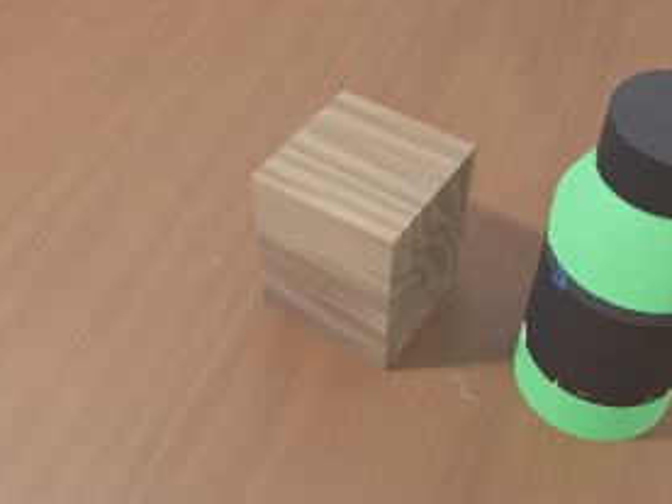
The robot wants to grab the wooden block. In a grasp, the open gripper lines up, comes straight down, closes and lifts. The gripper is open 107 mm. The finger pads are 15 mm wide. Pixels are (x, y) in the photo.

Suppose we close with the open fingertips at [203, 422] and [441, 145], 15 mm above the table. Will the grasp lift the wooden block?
Yes.
